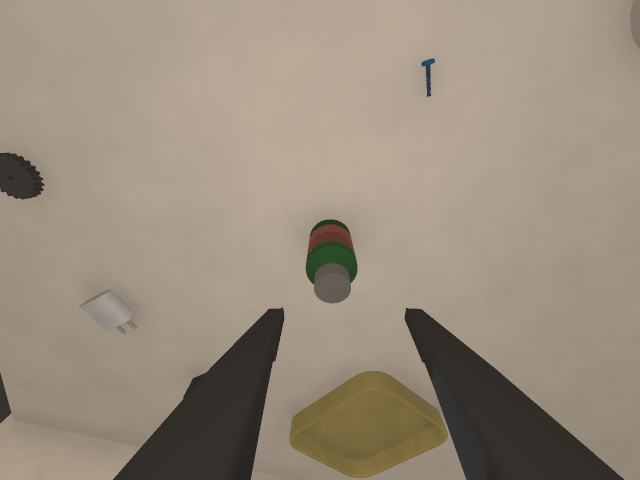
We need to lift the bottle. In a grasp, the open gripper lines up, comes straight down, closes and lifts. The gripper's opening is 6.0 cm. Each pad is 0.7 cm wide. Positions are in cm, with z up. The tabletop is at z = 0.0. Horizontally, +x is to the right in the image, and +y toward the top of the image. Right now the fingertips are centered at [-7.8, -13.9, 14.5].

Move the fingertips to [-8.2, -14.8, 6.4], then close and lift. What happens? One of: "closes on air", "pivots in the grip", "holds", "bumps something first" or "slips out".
slips out
